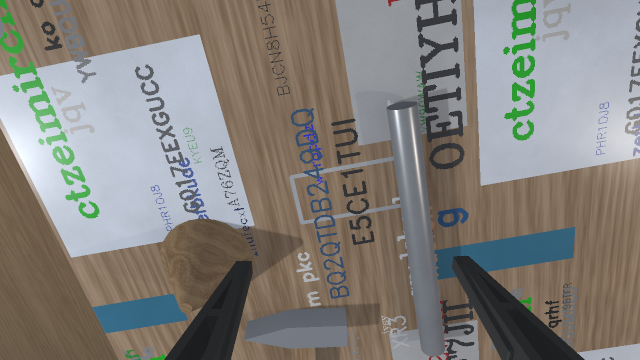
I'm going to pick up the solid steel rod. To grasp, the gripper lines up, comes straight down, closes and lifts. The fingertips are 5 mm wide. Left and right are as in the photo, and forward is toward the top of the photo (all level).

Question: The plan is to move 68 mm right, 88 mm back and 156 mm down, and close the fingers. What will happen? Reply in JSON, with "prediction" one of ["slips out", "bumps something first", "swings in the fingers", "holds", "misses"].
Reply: {"prediction": "holds"}

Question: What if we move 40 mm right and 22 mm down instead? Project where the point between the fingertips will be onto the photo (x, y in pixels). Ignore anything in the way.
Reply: (451, 229)
